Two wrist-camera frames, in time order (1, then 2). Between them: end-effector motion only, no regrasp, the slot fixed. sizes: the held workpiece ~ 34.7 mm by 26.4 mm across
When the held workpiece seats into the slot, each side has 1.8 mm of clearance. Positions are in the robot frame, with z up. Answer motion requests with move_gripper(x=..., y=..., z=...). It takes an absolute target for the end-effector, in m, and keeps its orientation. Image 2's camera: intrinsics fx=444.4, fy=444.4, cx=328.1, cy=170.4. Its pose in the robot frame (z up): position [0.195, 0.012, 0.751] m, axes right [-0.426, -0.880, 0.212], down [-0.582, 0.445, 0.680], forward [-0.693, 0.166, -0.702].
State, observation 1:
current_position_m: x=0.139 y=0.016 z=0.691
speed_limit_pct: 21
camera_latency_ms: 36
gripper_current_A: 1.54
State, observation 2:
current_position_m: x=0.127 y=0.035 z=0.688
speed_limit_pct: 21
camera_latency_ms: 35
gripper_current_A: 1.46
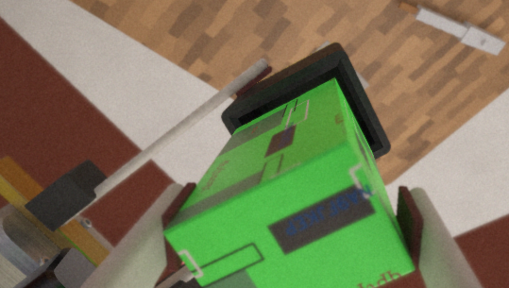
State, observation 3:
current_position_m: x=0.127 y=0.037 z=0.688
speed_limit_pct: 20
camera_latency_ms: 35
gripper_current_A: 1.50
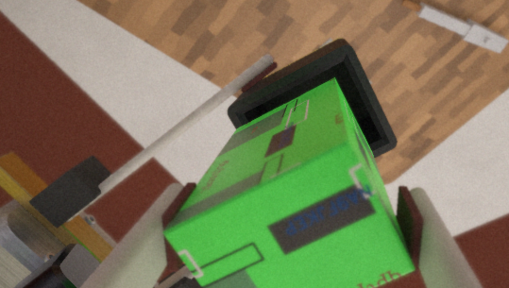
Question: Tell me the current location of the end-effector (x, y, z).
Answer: x=0.127 y=0.037 z=0.688
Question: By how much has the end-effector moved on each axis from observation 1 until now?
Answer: x=-0.012 y=0.021 z=-0.003
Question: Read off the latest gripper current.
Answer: 1.50 A
